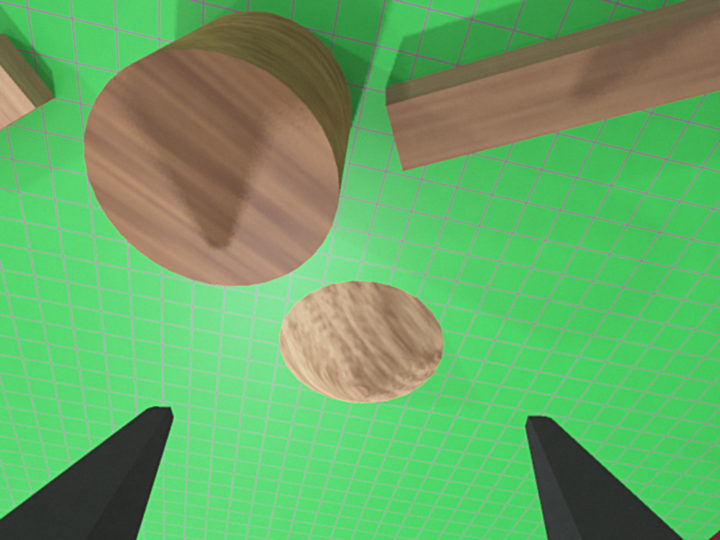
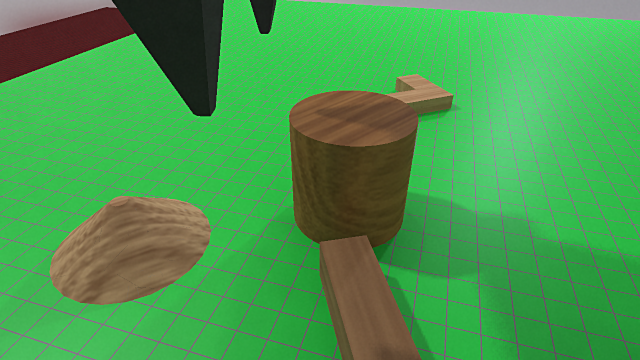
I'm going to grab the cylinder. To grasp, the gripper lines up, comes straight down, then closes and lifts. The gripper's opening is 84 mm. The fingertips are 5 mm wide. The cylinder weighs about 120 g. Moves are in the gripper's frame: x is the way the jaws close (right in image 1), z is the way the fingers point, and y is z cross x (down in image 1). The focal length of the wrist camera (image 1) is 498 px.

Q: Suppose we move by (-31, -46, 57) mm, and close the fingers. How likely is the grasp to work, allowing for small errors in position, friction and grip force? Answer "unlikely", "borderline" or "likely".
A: likely
